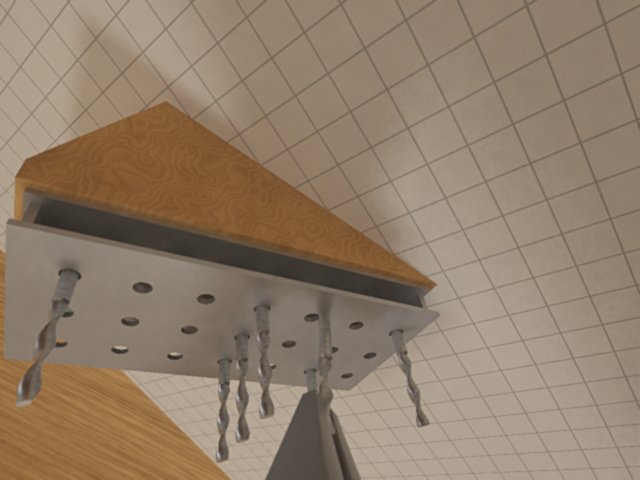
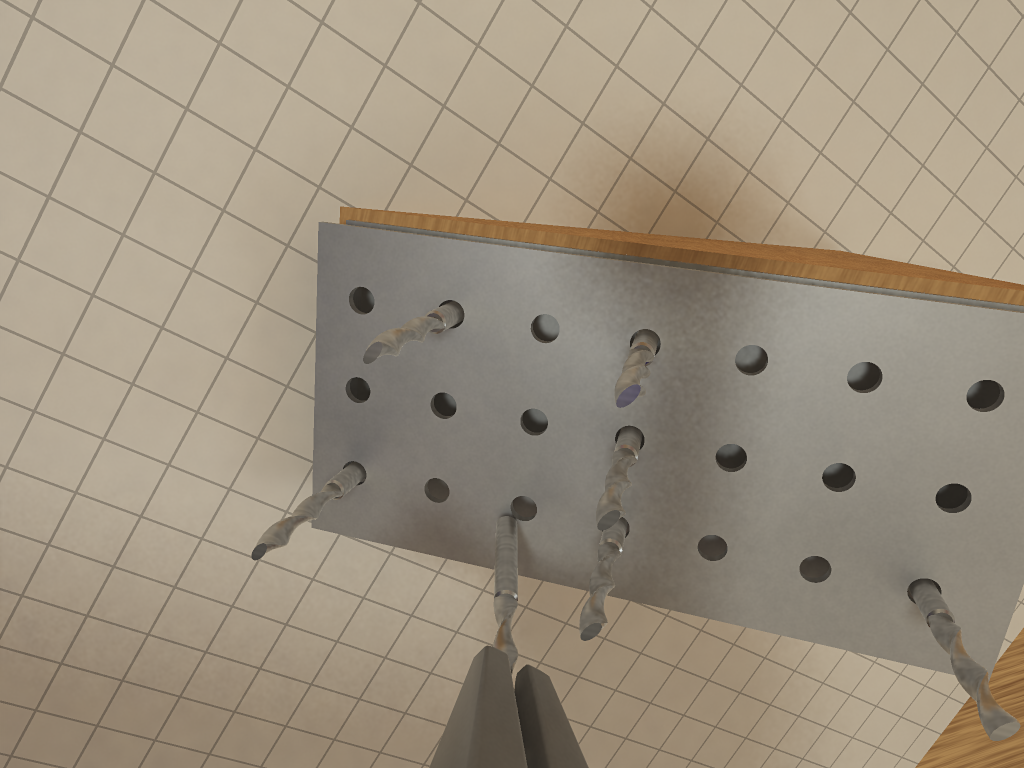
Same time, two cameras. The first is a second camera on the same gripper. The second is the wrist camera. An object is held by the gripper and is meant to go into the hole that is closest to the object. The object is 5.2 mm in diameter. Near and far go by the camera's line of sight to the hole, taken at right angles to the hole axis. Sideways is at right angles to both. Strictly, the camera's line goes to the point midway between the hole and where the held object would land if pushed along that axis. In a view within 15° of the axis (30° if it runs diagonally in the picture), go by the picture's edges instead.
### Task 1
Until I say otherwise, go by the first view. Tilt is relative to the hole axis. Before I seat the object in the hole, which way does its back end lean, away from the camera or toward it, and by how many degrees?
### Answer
Toward the camera, by 19 degrees.

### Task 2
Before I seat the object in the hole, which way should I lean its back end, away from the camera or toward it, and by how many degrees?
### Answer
Away from the camera, by 19 degrees.

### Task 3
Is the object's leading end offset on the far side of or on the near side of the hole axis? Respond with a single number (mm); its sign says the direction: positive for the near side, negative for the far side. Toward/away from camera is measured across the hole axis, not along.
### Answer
1.6

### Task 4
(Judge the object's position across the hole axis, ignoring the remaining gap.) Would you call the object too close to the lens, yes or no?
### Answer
Yes

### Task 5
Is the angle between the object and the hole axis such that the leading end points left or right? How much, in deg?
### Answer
6° right

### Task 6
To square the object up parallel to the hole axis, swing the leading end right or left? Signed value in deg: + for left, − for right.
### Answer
6
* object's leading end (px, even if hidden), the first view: (324, 315)
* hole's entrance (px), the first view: (311, 317)
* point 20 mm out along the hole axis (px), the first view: (318, 361)
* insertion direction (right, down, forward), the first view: [-0.14, -0.72, 0.68]
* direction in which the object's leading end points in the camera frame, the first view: [0.00, -0.48, 0.88]
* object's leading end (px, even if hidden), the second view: (506, 523)
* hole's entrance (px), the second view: (523, 508)
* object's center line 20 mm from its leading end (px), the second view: (506, 582)
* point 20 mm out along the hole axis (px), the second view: (502, 547)
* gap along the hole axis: 0.8 mm
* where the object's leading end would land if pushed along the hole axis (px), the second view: (507, 521)
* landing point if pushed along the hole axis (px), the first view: (324, 313)
